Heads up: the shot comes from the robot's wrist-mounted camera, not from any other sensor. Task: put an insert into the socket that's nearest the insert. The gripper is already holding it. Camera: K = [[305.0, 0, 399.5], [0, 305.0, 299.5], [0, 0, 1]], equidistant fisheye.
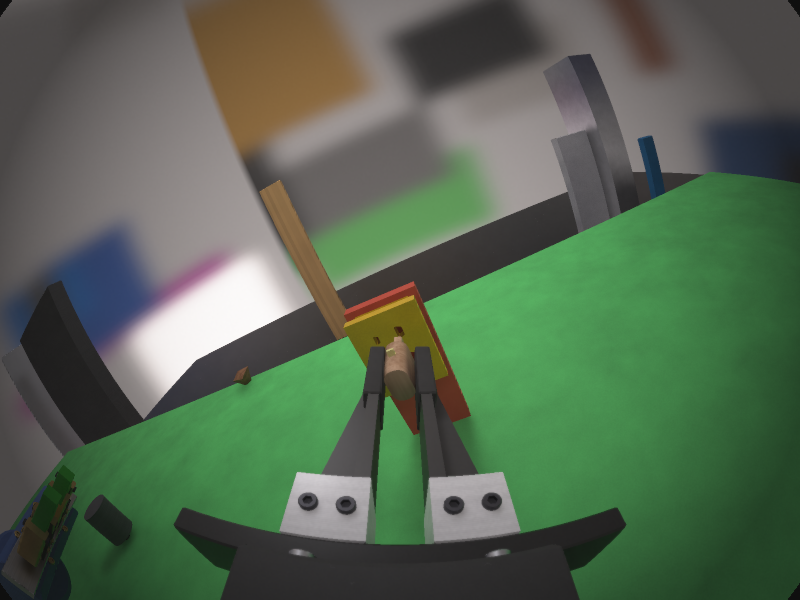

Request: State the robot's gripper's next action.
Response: It's lined up and straight, so push it straight in.
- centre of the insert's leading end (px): x=399, y=341
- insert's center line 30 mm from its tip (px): x=399, y=379
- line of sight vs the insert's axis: 28°
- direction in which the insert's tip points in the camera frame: [0.00, -0.35, 0.94]
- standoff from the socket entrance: 0.010 m
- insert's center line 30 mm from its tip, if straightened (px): x=400, y=380
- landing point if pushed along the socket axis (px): x=399, y=332
